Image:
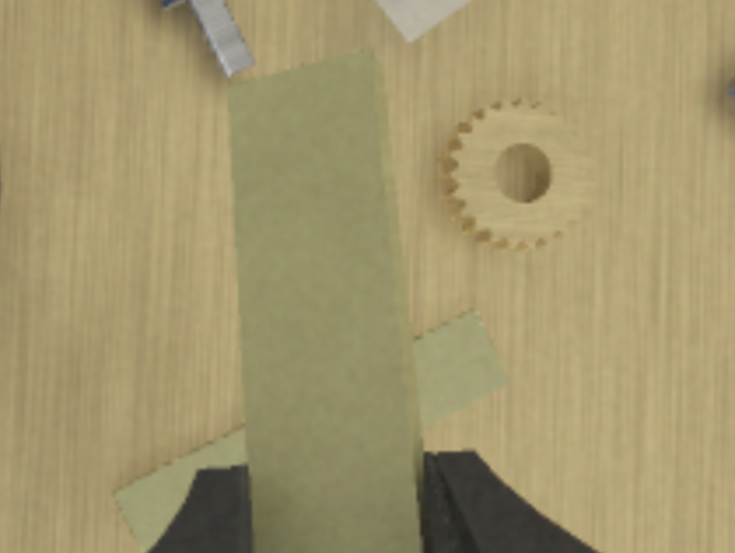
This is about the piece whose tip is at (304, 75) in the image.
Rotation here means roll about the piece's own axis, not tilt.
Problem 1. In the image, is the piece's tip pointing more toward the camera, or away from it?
Away
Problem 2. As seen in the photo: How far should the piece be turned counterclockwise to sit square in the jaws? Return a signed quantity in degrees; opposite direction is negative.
-21
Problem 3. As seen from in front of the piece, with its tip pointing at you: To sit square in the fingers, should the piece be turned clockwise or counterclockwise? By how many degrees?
Counterclockwise, 21 deg
